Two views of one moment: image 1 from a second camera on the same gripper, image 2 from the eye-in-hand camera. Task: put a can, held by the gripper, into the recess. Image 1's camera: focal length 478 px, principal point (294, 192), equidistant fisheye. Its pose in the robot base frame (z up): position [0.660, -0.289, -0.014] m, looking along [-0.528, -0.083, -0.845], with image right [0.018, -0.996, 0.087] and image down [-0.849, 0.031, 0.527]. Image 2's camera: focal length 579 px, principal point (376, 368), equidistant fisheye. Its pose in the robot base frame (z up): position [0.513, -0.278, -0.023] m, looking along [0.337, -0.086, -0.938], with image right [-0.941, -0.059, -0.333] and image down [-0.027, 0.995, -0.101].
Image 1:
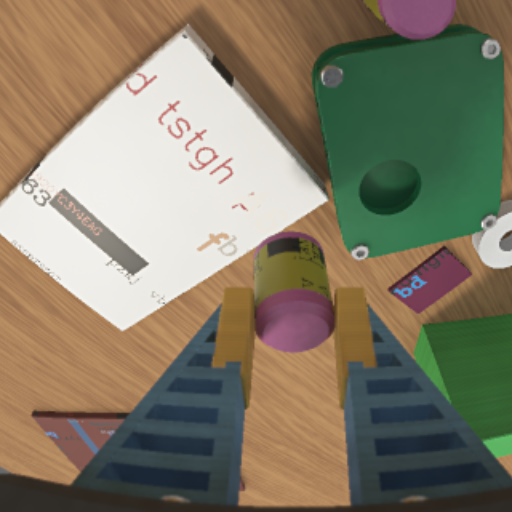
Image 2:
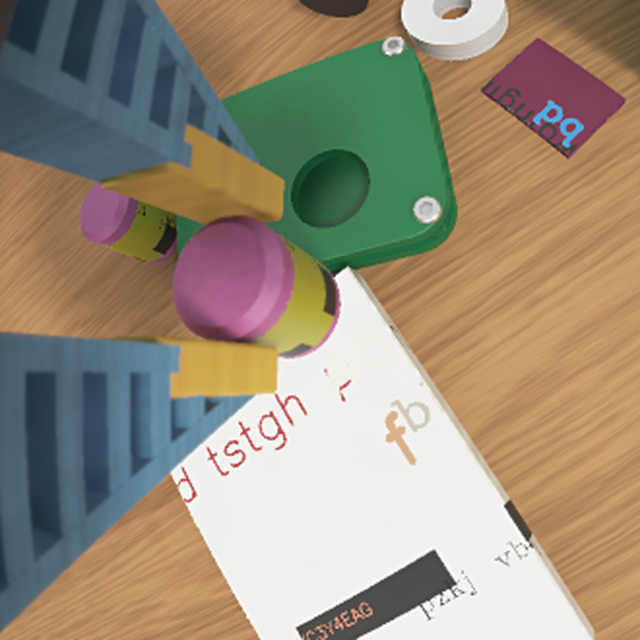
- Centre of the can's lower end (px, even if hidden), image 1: (288, 253)
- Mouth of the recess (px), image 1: (390, 188)
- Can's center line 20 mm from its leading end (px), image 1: (293, 303)
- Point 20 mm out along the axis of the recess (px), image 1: (406, 221)
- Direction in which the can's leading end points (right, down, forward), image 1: [-0.07, -0.58, 0.81]
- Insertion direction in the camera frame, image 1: [-0.09, -0.53, 0.85]
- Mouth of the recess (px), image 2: (329, 187)
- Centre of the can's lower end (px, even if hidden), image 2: (295, 308)
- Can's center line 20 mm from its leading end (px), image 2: (249, 287)
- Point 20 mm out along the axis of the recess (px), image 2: (294, 155)
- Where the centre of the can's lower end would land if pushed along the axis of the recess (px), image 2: (342, 328)
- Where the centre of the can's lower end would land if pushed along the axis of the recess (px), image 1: (282, 208)
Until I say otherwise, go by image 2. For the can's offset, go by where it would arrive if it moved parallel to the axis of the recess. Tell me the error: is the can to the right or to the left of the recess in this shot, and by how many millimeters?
To the right, 4.3 millimeters
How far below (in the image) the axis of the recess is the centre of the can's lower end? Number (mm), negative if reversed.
37.6
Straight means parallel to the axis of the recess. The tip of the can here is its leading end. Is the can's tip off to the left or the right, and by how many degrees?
The left, 3°
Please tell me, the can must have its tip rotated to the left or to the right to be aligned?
To the right.
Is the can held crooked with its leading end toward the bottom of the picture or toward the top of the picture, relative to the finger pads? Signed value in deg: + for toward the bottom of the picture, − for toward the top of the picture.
4
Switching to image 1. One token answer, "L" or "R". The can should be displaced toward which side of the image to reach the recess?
R
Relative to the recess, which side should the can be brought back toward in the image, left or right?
Right
